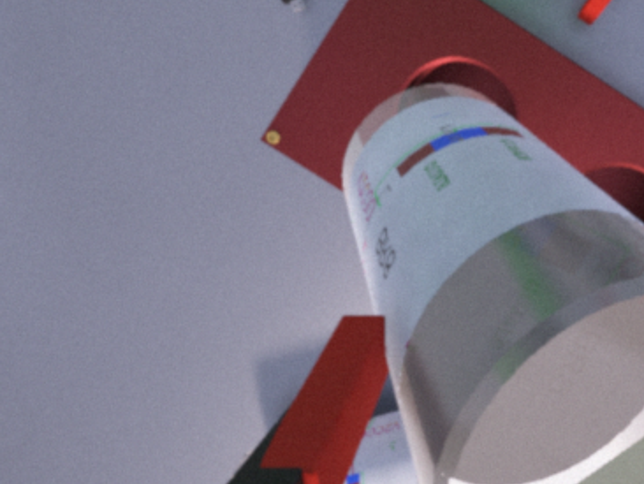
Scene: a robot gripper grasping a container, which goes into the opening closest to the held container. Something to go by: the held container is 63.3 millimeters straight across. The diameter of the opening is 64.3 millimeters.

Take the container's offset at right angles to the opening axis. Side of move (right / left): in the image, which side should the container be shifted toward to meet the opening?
Left
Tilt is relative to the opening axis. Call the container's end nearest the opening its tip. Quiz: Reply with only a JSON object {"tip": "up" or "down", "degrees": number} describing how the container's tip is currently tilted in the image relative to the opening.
{"tip": "up", "degrees": 9}
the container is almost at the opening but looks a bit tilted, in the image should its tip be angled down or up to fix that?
its tip should be angled down.
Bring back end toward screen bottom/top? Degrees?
Toward screen top, 9°
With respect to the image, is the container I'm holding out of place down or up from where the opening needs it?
down
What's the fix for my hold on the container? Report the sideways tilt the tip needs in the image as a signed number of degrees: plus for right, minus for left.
24°
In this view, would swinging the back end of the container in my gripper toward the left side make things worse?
No
